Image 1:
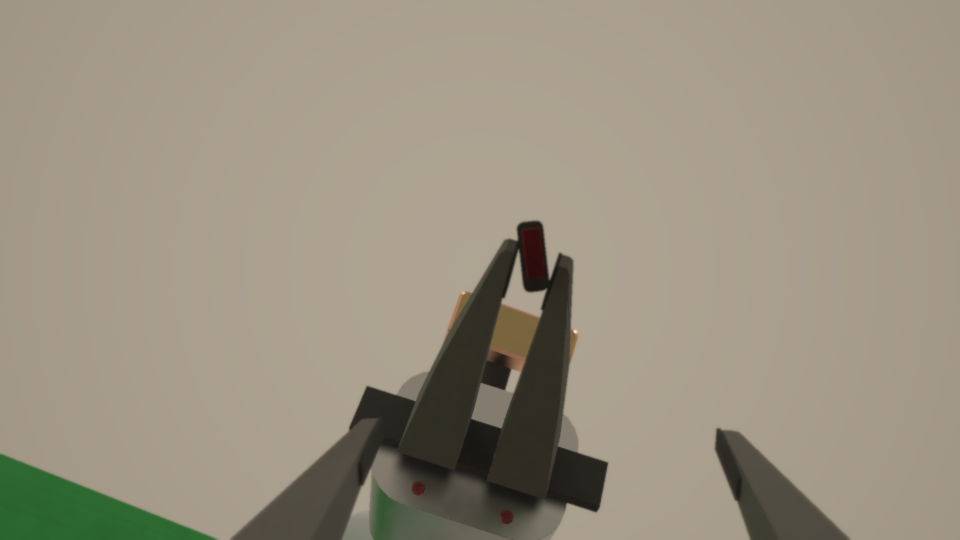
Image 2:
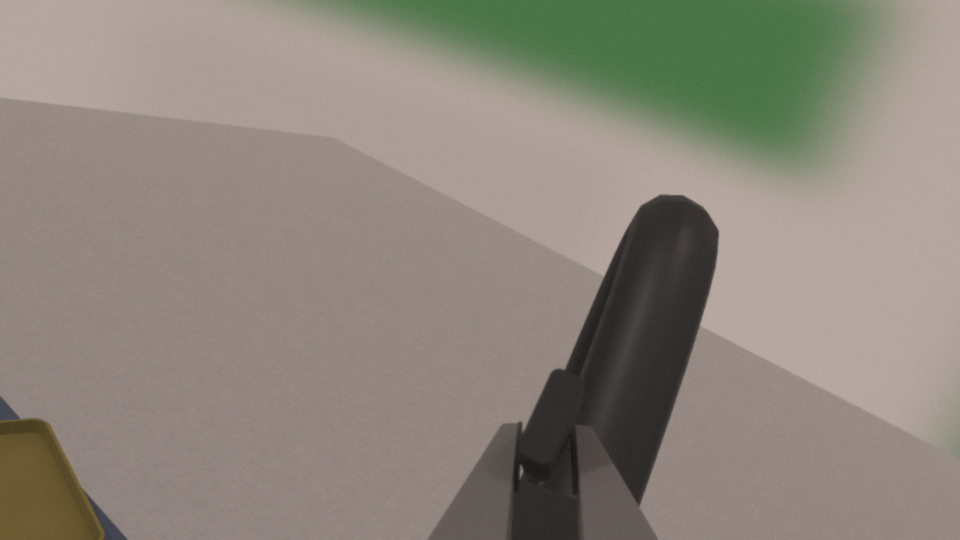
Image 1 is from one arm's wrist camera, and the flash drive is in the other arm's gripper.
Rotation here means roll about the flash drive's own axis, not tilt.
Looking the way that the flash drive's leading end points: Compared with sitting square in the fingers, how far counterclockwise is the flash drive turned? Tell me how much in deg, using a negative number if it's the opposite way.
-23

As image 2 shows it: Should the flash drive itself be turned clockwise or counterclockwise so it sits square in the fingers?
counterclockwise

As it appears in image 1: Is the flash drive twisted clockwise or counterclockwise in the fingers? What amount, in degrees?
counterclockwise, 23°

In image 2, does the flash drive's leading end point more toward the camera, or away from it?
away
